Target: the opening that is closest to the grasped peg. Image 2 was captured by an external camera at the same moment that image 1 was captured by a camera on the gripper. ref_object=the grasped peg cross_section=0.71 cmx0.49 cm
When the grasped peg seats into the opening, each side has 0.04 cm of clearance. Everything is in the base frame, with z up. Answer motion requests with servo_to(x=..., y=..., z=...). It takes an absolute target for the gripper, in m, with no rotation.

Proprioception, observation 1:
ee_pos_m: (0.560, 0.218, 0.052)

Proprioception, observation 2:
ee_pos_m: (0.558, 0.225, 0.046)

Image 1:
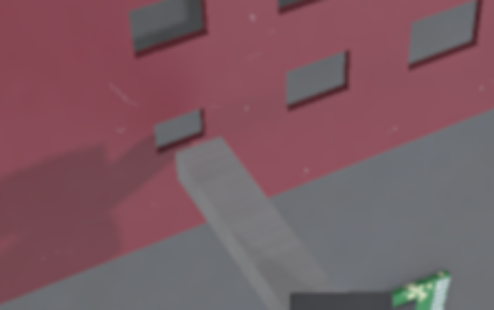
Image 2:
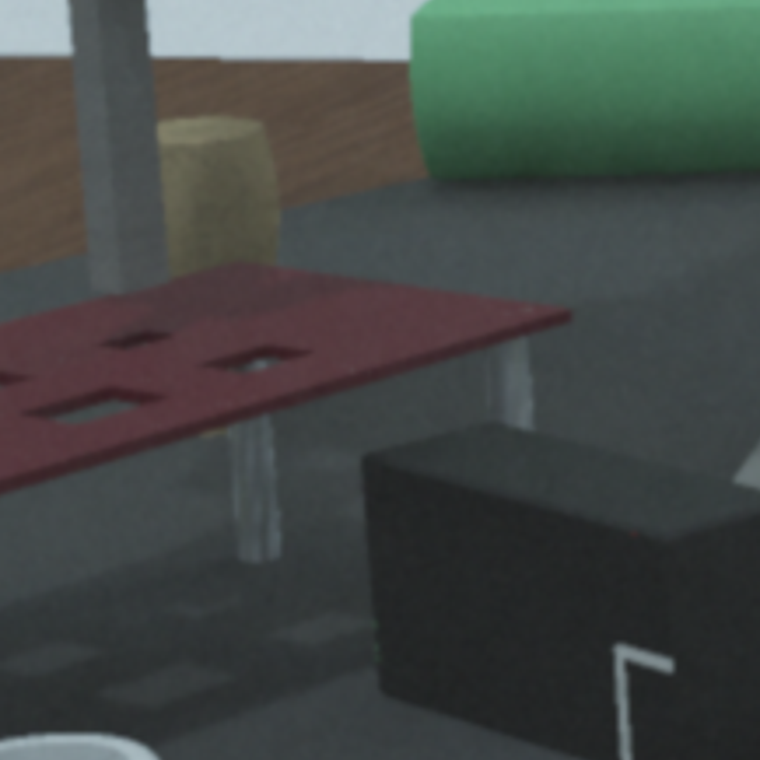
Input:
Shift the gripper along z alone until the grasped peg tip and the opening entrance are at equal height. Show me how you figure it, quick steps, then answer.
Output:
Now at (0.558, 0.225, 0.046)
Move by (0.000, 0.000, -0.006)
x: 0.558 + 0.000 = 0.558
y: 0.225 + 0.000 = 0.225
z: 0.046 - 0.006 = 0.040
Answer: servo_to(x=0.558, y=0.225, z=0.040)
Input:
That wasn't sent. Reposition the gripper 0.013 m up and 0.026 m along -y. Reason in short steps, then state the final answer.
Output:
Now at (0.558, 0.225, 0.046)
Move by (0.000, -0.026, 0.013)
x: 0.558 + 0.000 = 0.558
y: 0.225 - 0.026 = 0.199
z: 0.046 + 0.013 = 0.059
Answer: servo_to(x=0.558, y=0.199, z=0.059)
